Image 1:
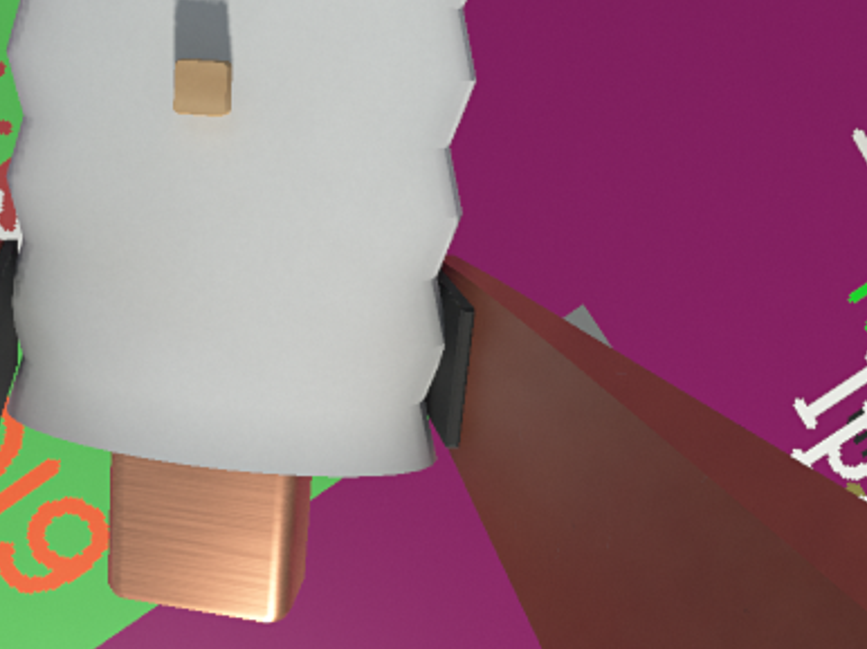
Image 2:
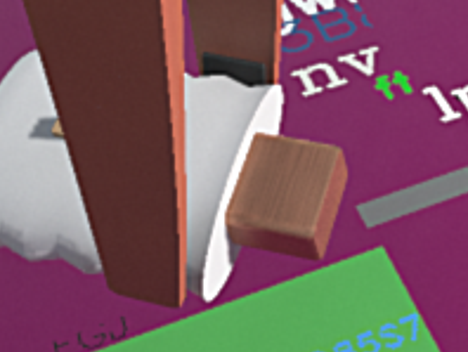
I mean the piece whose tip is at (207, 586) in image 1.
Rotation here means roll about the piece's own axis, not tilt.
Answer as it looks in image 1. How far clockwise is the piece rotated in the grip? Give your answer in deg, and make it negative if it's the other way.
+17
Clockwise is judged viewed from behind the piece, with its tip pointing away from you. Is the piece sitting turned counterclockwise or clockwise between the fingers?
clockwise
